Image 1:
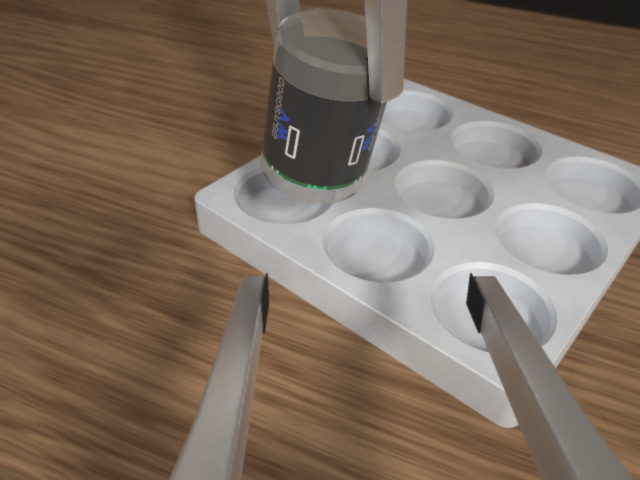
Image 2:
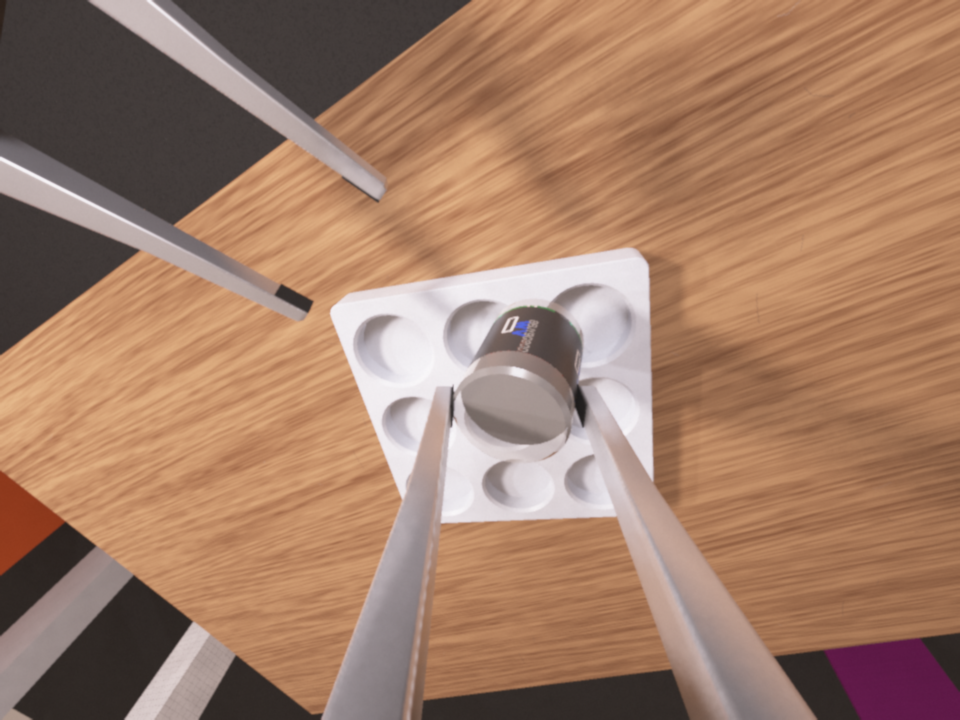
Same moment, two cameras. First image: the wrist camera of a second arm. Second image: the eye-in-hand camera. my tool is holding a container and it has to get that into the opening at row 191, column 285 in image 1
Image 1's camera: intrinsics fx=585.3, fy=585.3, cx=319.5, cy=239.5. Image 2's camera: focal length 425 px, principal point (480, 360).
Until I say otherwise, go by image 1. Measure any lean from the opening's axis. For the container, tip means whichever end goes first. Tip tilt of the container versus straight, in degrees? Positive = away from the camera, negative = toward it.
+4.9°
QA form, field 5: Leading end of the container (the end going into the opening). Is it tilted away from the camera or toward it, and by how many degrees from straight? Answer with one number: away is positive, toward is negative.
4.9°
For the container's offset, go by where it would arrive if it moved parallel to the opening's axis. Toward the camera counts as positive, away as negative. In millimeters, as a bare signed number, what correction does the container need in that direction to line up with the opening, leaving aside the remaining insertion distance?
-25.1
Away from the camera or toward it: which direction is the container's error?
Toward the camera.
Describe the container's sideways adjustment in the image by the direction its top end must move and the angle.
Left, 7.7°
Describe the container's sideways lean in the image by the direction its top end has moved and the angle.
Right, 7.7°
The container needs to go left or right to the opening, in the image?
Left
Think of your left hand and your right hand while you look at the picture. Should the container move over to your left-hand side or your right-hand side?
It should move over to the left-hand side.
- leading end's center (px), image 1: (312, 171)
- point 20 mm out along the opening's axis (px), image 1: (284, 157)
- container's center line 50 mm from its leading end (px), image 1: (333, 67)
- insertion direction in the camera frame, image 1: [-0.03, 0.75, 0.66]
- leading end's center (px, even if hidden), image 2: (536, 339)
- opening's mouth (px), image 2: (587, 327)
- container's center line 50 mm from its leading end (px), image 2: (515, 400)
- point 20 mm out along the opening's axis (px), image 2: (591, 343)
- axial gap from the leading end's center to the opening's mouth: 29.8 mm
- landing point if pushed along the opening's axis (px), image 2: (537, 316)
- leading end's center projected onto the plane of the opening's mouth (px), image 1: (311, 224)
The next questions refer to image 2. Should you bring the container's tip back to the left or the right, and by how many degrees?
The left, 9.0°
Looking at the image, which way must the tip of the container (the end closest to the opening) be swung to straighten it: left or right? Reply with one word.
left
